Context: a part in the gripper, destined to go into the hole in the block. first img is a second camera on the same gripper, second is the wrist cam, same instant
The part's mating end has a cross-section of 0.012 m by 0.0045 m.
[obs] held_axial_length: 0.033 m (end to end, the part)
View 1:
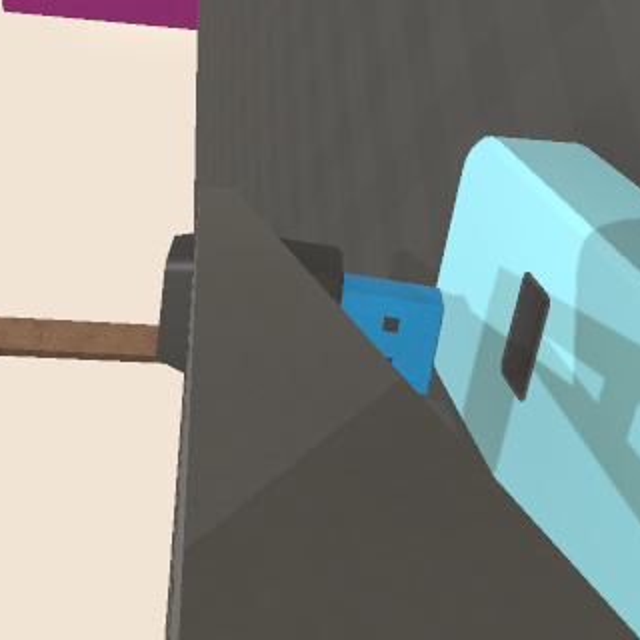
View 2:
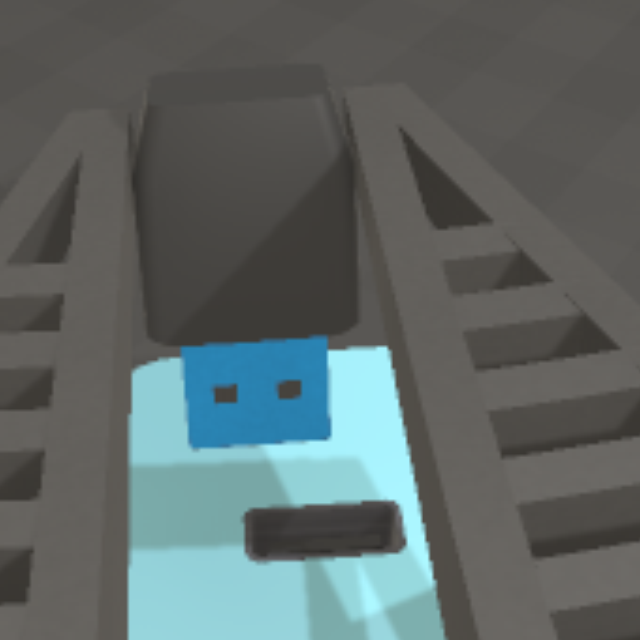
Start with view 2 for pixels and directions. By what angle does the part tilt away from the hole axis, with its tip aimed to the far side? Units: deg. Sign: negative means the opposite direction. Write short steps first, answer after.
If it were straight, the part would be seen about 43° from end-on
It's seen about 56° from end-on
Its rear end leans 56 - 43 = 13° to the far side, so its tip points to the near side
=> -13
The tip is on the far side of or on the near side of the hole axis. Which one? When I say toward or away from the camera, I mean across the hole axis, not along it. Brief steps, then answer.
View 2: tip at [259, 432], hole at [324, 531]
View 1: tip at [434, 341], hole at [524, 336]
Let g be the gap along the axis, d the offset away from view 2's camera, and s the offset to the right in view 2
s ≈ -5.6 mm
In view 2 it looks 8.7 mm out along the axis: 0.62 g + 0.78 d + 0.03 s = 8.7
In view 1 it looks 10.2 mm out along the axis: 0.88 g + 0.37 d - 0.29 s = 10.2
Solving: g = 7.5 mm, d = 5.4 mm
=> far side
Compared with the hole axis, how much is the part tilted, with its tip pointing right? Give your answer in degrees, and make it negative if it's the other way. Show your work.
Tip at [259, 432]
30 mm back along its center line: [239, 117]
If it were straight, that would be at [253, 160]
The difference has a component of 16.2 px left
At about 13.15 px/mm, that's 16.2 / 13.15 = 1.2 mm
Its rear end leans asin(1.2 / 30) = 2° that way, so its tip points right
=> 2
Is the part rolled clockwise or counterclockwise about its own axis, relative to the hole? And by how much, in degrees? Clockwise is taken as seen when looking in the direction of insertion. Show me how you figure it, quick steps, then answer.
Across its tip, its midline runs from [189, 436] to [329, 426]
Matched to the hole, that would run from [189, 436] to [329, 427]
So it's rolled about 1° counterclockwise
=> counterclockwise, 1°
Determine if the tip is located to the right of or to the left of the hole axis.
left
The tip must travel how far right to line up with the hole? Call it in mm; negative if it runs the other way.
5.6
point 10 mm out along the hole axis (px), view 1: [439, 331]
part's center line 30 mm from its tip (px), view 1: [187, 300]
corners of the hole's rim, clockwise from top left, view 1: [526, 274], [548, 300], [522, 398], [502, 369]
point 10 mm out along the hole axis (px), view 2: [326, 458]
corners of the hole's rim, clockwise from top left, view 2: [250, 513], [393, 504], [400, 547], [252, 557]
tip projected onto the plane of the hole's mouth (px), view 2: [260, 486]
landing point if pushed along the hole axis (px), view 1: [493, 344]
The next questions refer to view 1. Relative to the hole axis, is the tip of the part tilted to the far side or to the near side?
near side
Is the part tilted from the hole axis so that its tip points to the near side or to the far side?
near side
